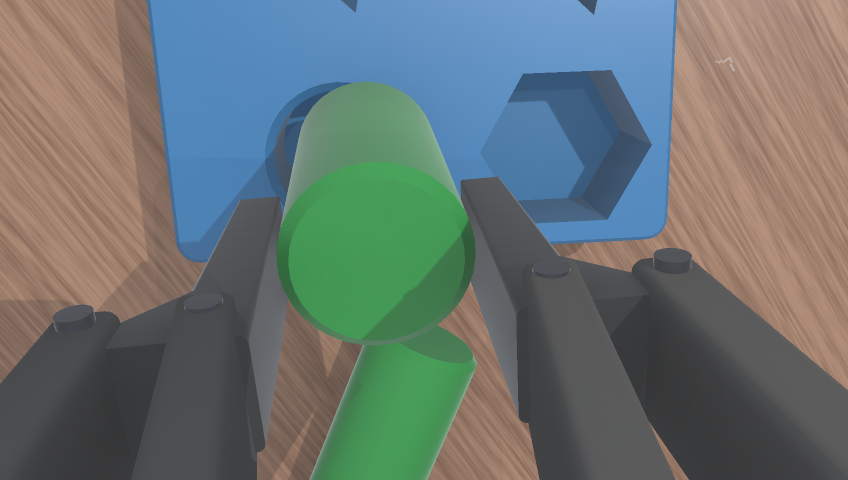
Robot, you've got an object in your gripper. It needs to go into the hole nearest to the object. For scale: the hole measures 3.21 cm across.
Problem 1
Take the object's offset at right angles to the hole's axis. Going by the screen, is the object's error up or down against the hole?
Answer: The error is up on the screen.

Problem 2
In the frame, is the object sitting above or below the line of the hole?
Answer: Above

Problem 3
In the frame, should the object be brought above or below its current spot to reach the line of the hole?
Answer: Below

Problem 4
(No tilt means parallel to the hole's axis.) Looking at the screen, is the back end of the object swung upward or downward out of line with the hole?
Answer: downward

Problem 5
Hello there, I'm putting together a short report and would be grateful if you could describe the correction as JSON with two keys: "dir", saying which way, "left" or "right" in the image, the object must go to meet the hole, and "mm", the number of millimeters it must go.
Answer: {"dir": "left", "mm": 6.0}

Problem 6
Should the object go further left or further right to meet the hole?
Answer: left

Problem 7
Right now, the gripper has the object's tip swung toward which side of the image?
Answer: Left

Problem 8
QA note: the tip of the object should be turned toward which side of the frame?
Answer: Right

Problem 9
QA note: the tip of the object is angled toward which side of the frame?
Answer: Left
